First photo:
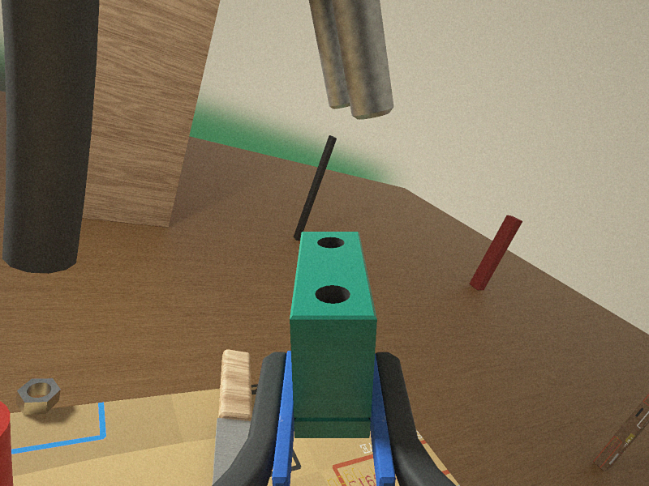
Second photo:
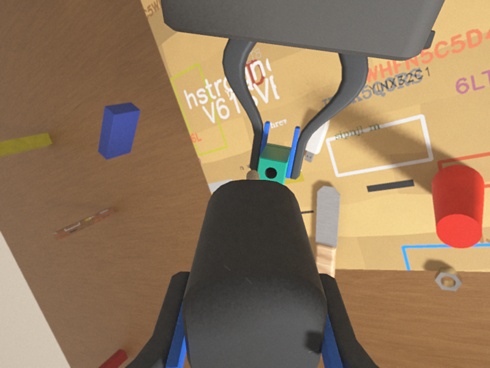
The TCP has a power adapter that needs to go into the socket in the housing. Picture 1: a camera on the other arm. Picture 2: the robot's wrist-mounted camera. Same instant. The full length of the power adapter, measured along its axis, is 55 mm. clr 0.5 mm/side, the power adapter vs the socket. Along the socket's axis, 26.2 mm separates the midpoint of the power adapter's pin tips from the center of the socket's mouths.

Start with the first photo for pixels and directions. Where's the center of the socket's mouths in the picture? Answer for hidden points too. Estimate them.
(331, 265)
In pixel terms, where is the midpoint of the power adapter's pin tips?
(356, 110)
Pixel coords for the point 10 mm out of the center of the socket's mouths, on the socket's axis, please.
(332, 209)
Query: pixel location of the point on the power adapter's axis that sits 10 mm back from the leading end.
(341, 21)
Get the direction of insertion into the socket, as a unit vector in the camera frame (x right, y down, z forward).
[0.00, 0.91, 0.41]
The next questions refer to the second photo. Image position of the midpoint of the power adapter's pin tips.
(252, 200)
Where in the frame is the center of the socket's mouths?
(267, 193)
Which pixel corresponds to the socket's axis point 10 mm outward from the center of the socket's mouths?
(263, 203)
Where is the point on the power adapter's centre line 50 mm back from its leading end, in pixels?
(253, 320)
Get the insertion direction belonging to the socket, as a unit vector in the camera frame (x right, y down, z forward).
[0.22, -0.38, 0.90]
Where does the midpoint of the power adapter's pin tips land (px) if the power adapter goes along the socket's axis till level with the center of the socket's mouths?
(264, 173)
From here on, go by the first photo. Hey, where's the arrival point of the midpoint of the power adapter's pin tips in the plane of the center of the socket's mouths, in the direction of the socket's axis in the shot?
(350, 290)
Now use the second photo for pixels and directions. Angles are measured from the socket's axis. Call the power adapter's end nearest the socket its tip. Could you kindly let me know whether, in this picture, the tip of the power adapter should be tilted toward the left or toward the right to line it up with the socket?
The tip should be tilted toward the right.
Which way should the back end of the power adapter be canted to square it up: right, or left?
It should be canted left.
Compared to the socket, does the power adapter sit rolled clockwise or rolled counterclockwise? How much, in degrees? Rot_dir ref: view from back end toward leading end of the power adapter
Counterclockwise, 7°
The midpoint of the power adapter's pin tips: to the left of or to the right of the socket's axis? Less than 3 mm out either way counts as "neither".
Left
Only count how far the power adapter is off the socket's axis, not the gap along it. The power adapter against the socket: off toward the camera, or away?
toward the camera
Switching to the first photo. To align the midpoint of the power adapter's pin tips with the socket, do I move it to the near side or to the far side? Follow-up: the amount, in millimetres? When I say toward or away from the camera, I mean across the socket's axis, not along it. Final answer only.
Far side, 8.5 mm
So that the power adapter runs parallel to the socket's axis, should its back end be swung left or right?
Right
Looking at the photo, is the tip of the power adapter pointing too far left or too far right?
It's pointing too far right.
